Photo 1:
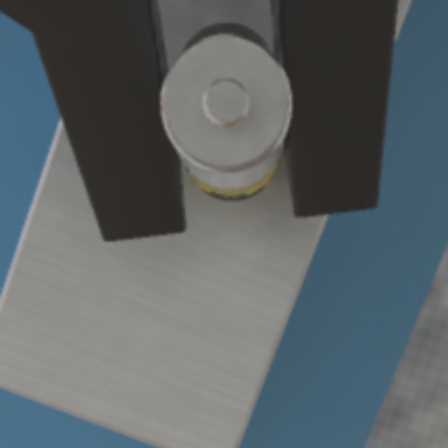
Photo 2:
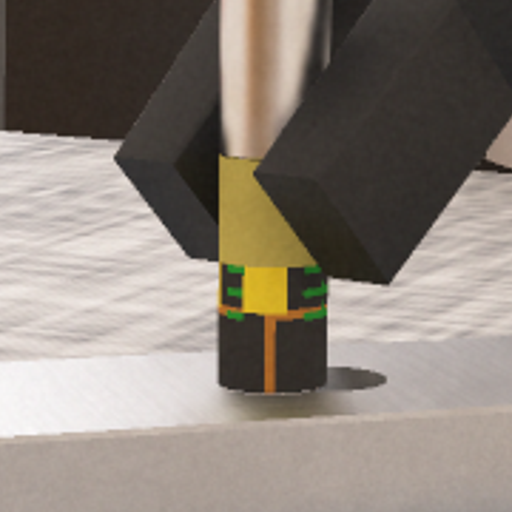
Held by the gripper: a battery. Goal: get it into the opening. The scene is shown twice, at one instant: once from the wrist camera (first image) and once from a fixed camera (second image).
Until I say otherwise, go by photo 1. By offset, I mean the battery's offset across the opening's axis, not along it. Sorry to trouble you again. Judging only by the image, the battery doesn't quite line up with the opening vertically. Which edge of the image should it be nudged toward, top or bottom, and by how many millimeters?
Top, 7.8 mm

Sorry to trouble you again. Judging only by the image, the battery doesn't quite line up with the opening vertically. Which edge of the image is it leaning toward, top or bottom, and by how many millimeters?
Bottom, 7.8 mm

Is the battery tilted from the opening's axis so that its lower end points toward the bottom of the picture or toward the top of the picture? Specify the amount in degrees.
Down, 1.1°

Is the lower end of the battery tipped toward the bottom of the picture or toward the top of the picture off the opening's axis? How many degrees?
Down, 1.1°

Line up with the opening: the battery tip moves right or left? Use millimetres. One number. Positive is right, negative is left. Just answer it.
-0.5
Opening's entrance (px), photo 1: [227, 77]
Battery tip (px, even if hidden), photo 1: [231, 152]
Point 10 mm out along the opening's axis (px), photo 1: [229, 65]
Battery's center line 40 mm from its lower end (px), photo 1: [226, 109]
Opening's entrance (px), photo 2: [330, 378]
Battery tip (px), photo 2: [272, 385]
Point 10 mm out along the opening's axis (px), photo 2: [333, 278]
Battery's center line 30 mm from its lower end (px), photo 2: [275, 75]
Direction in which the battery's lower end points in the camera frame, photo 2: [-0.02, 1.00, 0.08]
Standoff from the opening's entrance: 0.4 mm
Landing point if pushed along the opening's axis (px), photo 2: [272, 389]
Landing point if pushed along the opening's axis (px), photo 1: [231, 152]
